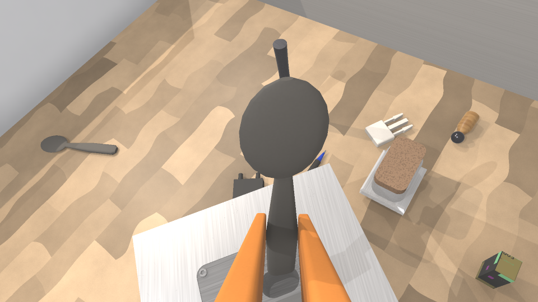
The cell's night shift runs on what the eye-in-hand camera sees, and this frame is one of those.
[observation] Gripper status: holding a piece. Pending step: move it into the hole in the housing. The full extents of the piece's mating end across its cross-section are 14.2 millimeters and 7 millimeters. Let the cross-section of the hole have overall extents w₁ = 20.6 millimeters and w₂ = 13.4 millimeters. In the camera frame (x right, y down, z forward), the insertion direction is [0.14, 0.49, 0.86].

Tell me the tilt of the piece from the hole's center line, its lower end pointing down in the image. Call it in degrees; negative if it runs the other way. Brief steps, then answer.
Lower end at (280, 271)
50 mm back along its center line: (282, 219)
If it were straight, that would be at (267, 246)
The difference has a component of 27.3 px up in the image
At about 2.45 px/mm, that's 27.3 / 2.45 = 11.1 mm
Its top leans asin(11.1 / 50) = 13° that way, so its lower end points down in the image
Final answer: 13
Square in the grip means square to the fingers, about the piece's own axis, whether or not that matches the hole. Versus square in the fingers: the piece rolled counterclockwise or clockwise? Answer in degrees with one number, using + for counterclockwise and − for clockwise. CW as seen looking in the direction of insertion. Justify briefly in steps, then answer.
Across its lower end, its midline runs from (272, 272) to (289, 269)
Square in the fingers, that would run from (272, 270) to (289, 271)
So it's rolled about 12° counterclockwise
Final answer: 12
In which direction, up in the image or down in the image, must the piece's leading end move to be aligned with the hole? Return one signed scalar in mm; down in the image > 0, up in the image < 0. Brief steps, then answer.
Lower end at (280, 271), hole at (279, 281)
Gap along the axis ≈ 1.8 mm
Pushed straight in, it lands at (281, 271)
Its miss has a component of 9.8 px up in the image
Scale that way ≈ 2.02 px/mm
Offset = 9.8 / 2.02 = 4.9 mm
Final answer: 4.9
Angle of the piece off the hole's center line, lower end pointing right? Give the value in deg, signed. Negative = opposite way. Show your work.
Lower end at (280, 271)
50 mm back along its center line: (282, 219)
If it were straight, that would be at (267, 246)
The difference has a component of 14.8 px right
At about 2.48 px/mm, that's 14.8 / 2.48 = 6.0 mm
Its top leans asin(6.0 / 50) = 7° that way, so its lower end points left
Final answer: -7
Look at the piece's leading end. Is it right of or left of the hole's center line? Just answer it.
Right
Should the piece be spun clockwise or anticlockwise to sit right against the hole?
anticlockwise
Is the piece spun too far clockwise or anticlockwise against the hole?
clockwise
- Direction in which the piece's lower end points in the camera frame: [0.01, 0.68, 0.74]
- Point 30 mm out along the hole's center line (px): (272, 270)
